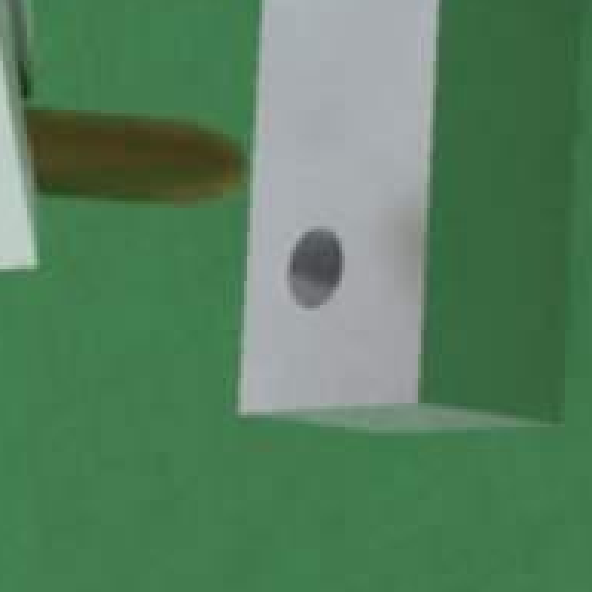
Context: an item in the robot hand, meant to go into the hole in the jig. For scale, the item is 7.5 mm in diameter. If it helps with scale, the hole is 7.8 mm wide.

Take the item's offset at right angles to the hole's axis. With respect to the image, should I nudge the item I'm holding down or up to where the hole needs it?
down
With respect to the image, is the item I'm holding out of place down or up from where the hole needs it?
up
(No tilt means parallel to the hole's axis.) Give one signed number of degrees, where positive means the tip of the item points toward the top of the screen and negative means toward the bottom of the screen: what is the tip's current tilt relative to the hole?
9
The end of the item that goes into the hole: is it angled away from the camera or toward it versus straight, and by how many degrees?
Toward the camera, 19°
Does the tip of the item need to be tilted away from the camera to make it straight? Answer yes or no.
yes
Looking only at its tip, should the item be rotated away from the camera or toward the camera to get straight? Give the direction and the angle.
Away from the camera, 19°
